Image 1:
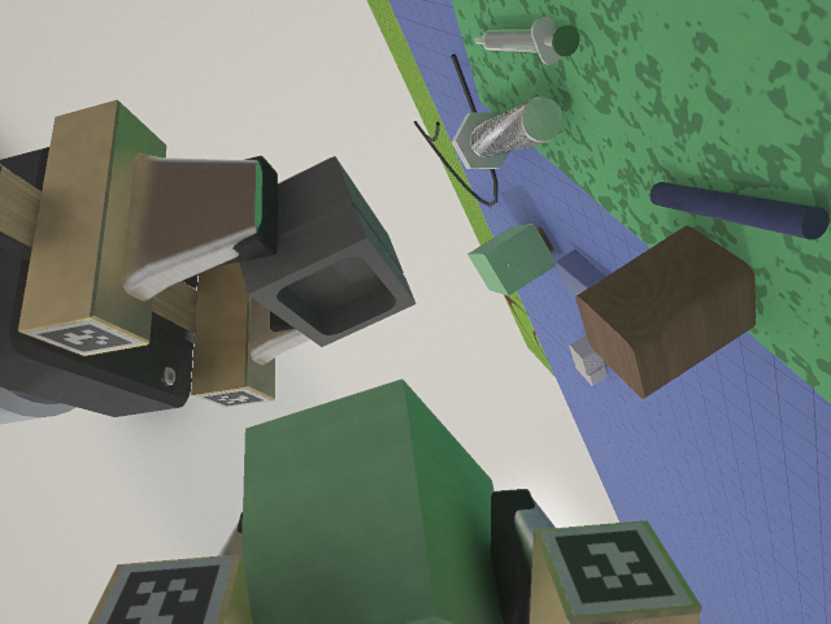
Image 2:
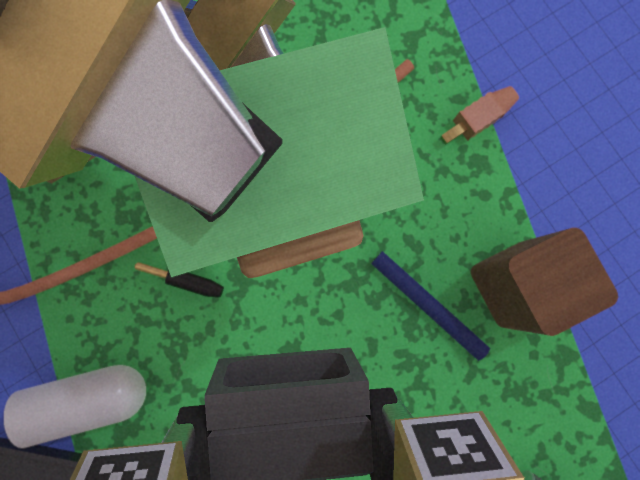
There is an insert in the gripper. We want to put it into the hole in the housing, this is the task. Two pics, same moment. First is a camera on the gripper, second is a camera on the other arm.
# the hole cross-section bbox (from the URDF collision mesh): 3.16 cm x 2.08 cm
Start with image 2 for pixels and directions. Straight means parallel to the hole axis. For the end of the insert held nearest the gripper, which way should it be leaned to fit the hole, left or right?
right
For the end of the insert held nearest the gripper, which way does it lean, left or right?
left
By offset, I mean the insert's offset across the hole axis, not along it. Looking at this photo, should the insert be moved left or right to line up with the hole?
It should be moved left.
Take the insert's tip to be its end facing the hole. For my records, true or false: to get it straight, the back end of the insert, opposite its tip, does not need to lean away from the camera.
False
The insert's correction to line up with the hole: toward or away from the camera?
Away
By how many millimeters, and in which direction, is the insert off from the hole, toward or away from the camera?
1.6 mm toward the camera
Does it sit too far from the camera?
No.
